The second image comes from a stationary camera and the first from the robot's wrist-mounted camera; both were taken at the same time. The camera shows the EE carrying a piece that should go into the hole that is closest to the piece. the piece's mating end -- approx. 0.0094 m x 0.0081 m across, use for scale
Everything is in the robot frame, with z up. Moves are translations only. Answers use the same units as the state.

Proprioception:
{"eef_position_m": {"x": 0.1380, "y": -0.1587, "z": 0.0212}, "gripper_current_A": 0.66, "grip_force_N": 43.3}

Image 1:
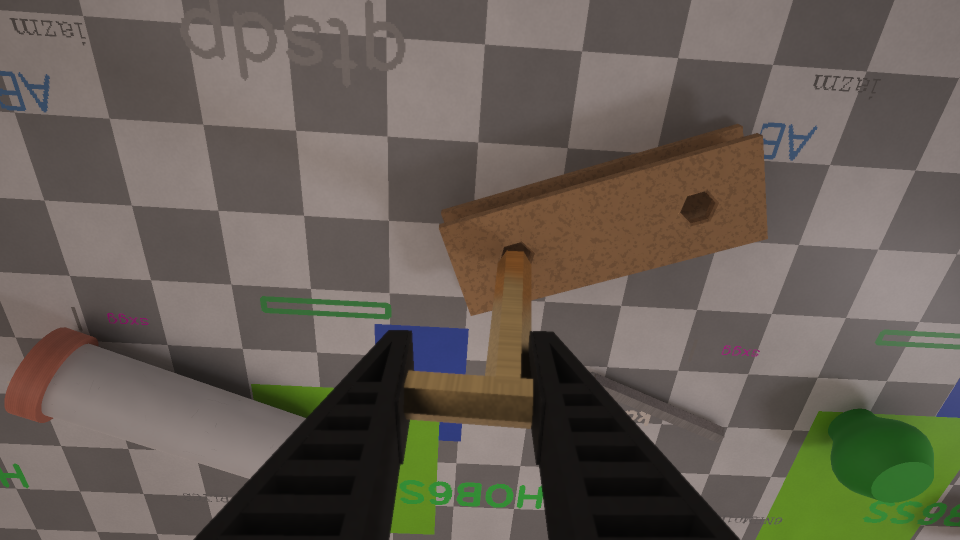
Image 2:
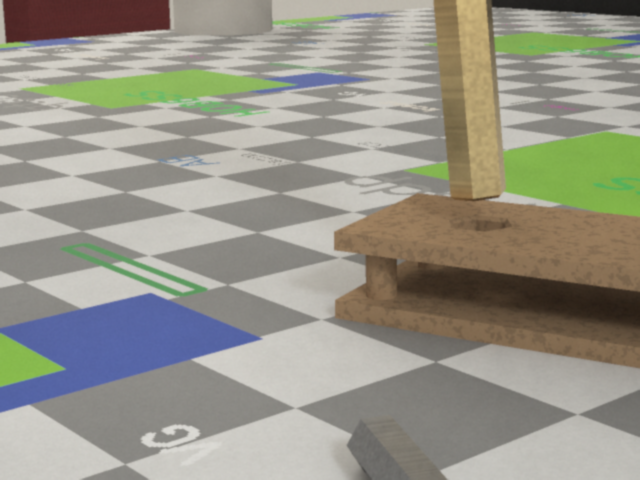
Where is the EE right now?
{"x": 0.1380, "y": -0.1587, "z": 0.0212}
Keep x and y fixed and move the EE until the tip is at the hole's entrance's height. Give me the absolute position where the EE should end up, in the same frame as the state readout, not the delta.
{"x": 0.1380, "y": -0.1587, "z": 0.0170}
